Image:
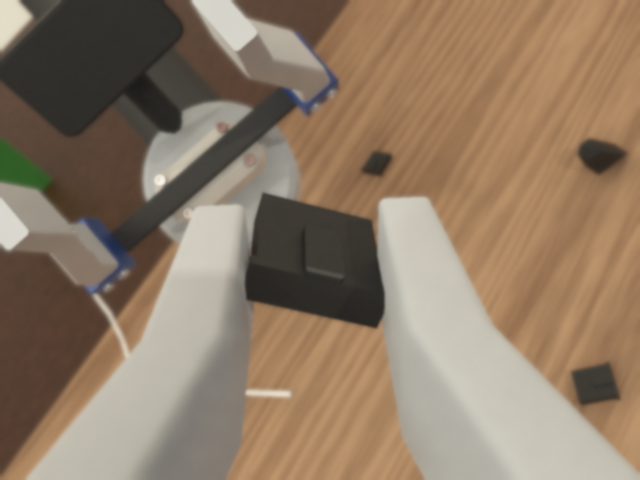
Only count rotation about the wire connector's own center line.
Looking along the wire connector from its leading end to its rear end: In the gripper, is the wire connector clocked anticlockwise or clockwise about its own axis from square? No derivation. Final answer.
anticlockwise
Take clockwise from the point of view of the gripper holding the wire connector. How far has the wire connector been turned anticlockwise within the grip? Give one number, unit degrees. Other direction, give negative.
-19
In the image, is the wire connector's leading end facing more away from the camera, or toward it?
away
